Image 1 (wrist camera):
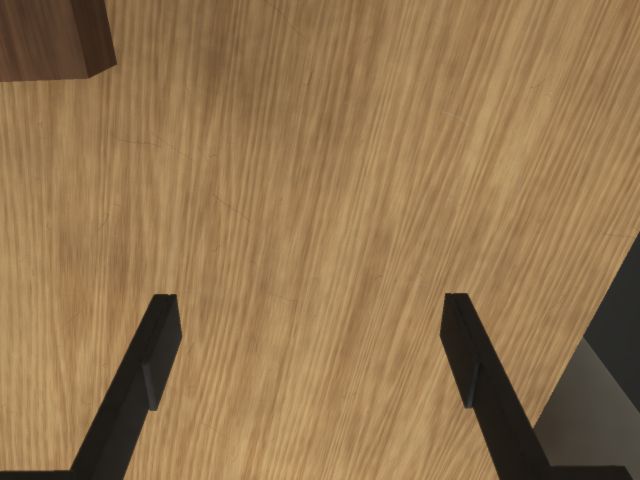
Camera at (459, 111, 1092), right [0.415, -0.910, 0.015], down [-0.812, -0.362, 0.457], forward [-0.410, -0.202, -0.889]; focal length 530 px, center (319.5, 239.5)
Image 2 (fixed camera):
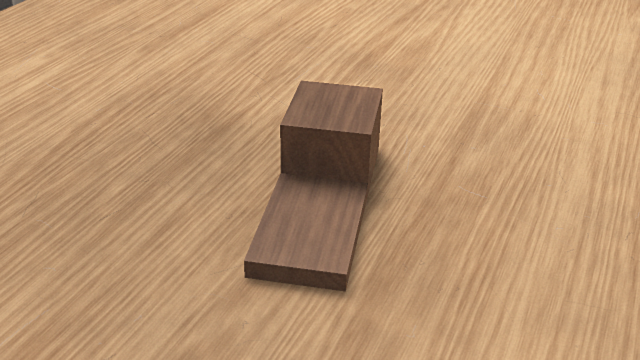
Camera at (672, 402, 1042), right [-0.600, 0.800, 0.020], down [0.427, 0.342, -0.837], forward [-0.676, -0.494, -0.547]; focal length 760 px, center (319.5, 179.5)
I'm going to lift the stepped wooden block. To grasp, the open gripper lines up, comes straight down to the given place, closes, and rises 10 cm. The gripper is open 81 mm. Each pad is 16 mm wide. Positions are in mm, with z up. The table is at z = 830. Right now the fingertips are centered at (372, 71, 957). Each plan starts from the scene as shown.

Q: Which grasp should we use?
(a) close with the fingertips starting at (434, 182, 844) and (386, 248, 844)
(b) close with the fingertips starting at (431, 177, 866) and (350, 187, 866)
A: (a)

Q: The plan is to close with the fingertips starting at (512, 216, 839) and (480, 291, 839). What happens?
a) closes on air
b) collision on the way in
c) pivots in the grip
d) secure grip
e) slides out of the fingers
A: a

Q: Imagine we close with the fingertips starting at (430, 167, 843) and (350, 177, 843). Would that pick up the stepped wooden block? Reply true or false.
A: false

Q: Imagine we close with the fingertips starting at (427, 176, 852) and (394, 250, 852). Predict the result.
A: It's held firmly, and lifts cleanly.
